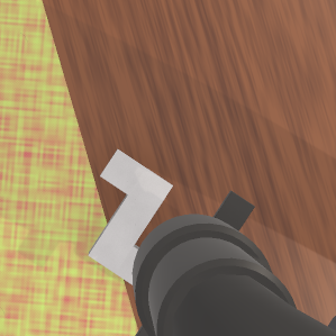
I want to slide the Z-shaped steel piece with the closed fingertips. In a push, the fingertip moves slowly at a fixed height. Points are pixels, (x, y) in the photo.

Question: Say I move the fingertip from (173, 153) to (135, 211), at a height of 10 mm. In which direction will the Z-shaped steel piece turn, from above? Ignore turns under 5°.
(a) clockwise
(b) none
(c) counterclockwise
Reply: b
